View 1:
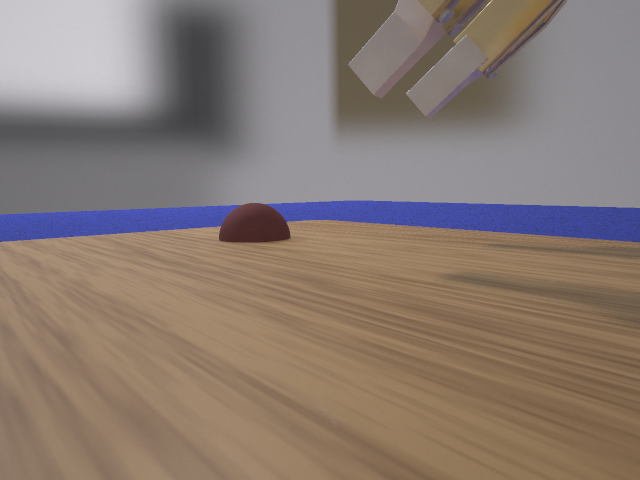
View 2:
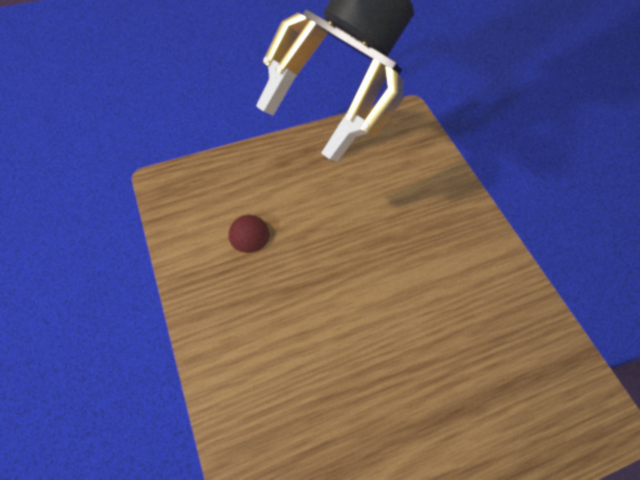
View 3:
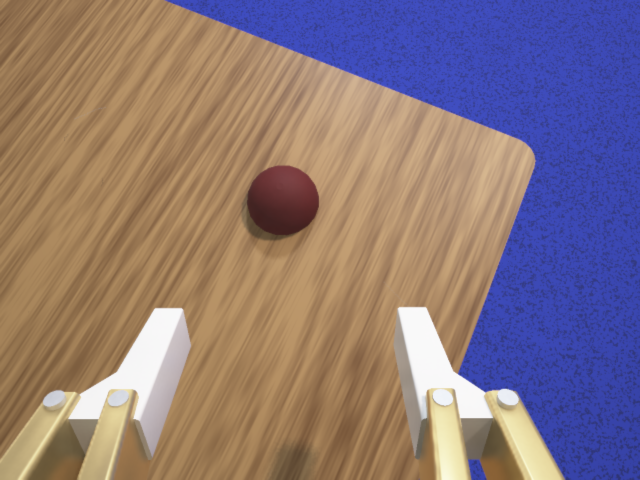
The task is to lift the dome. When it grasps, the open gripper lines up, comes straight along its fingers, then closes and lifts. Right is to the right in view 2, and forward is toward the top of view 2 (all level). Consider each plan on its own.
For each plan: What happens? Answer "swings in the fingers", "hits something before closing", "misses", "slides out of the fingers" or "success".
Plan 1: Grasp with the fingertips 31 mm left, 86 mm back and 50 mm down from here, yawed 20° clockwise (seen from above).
hits something before closing
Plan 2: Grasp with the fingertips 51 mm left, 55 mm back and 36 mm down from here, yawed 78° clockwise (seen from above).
misses
